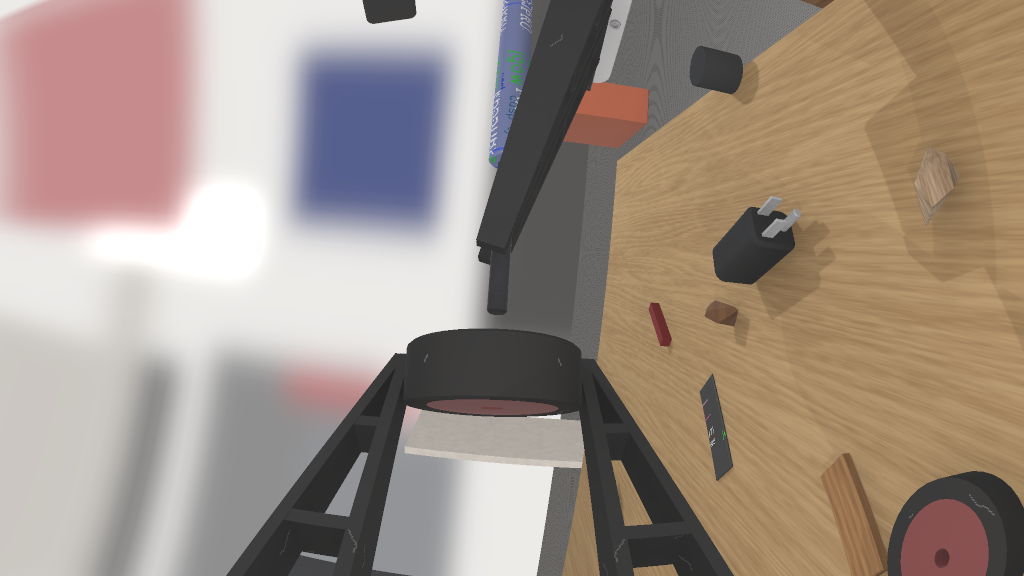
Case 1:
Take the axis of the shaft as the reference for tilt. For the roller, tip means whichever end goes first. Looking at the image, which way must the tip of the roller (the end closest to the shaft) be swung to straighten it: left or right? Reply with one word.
right

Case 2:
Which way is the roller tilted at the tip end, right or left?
Left

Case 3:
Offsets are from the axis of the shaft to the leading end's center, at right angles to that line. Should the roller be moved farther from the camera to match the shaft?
No

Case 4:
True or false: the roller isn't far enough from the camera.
False

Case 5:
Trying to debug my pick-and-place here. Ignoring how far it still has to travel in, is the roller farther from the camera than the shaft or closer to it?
Farther

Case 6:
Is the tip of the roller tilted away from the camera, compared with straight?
Yes
